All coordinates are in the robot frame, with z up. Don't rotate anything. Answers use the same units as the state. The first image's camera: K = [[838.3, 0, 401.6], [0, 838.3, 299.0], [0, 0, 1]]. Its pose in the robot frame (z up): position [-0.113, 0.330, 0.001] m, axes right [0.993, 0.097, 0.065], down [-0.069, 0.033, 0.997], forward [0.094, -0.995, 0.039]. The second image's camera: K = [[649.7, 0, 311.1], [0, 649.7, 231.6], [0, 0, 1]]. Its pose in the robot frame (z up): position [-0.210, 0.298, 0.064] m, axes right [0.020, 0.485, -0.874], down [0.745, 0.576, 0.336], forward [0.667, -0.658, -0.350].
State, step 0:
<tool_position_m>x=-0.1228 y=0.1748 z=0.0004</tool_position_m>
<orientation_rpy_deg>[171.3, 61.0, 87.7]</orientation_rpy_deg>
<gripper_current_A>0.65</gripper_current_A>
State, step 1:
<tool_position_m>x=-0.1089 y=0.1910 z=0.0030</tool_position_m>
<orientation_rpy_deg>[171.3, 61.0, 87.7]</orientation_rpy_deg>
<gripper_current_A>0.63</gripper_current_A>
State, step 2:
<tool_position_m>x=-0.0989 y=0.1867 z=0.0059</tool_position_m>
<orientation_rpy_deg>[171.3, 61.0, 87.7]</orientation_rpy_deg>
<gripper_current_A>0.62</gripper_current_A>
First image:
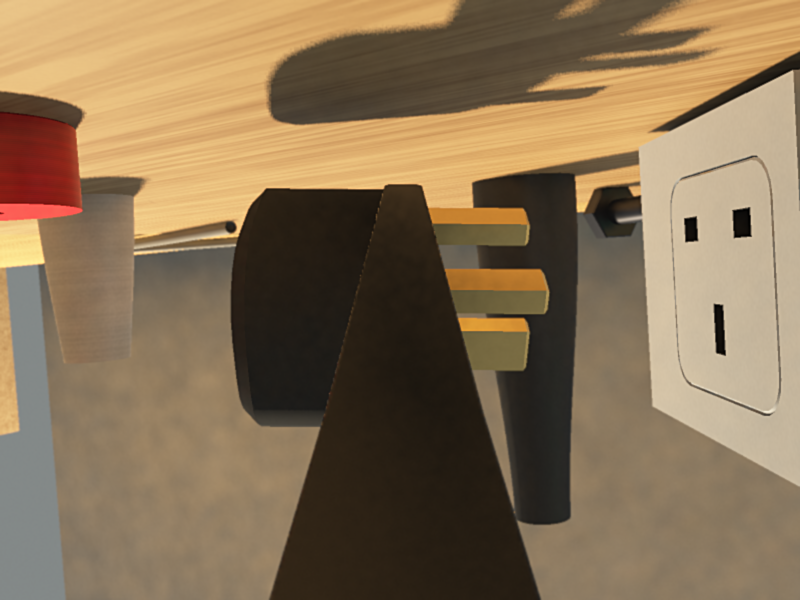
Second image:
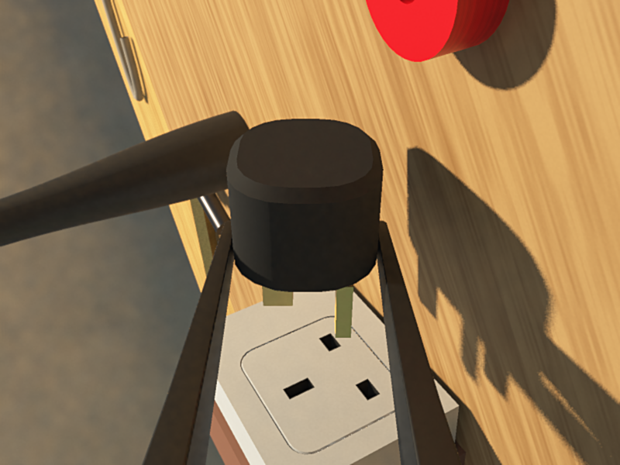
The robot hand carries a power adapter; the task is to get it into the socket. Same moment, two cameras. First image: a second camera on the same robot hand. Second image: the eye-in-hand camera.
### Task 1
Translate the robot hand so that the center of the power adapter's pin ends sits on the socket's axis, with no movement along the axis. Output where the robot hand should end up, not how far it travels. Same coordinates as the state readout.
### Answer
x=-0.0990 y=0.1881 z=0.0040
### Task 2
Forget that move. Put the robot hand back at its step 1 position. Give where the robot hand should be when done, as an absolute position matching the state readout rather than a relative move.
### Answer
x=-0.1089 y=0.1910 z=0.0030
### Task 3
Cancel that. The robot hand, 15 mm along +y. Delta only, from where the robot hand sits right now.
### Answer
x=0.0000 y=0.0150 z=0.0000
